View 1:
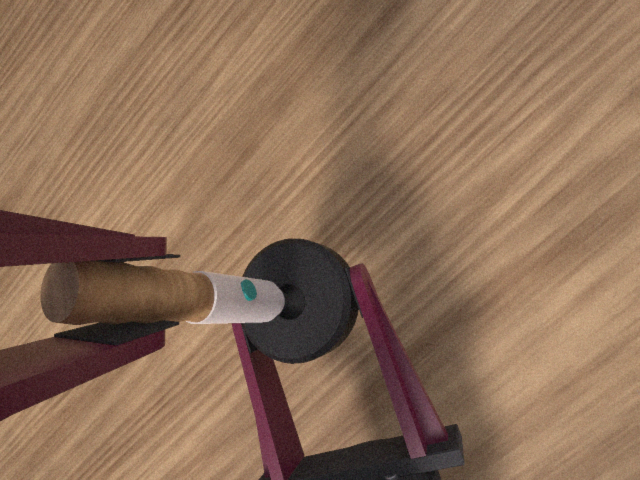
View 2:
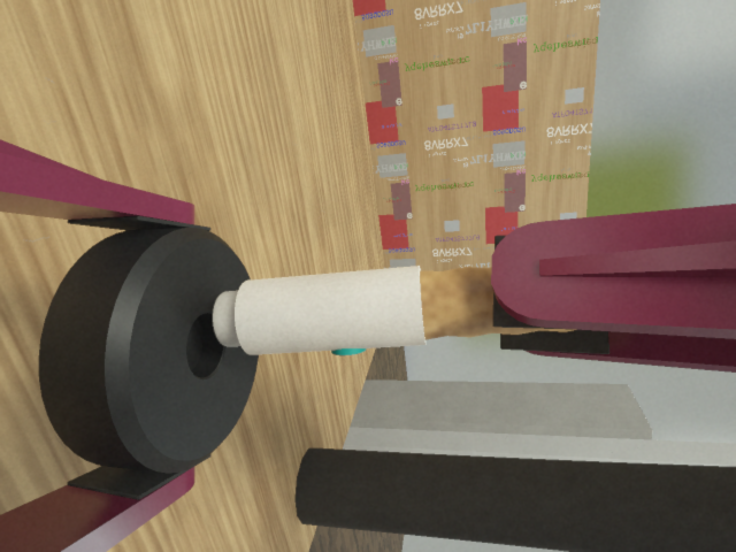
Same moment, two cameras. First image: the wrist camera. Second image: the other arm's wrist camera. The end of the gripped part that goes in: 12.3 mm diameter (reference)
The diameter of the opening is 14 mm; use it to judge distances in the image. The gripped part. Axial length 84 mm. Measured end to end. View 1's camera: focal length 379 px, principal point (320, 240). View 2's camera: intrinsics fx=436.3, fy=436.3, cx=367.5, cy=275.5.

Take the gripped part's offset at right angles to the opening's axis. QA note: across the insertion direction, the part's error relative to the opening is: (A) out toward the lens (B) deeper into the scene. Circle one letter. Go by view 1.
B
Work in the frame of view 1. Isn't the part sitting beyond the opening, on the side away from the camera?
Yes
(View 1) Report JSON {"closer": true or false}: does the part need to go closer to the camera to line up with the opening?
{"closer": true}
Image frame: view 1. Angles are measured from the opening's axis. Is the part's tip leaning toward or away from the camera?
It's leaning toward the camera.
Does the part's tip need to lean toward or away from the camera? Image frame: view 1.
It needs to lean away from the camera.
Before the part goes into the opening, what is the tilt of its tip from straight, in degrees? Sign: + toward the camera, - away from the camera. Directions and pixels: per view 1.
+5°
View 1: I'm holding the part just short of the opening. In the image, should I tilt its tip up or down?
Up
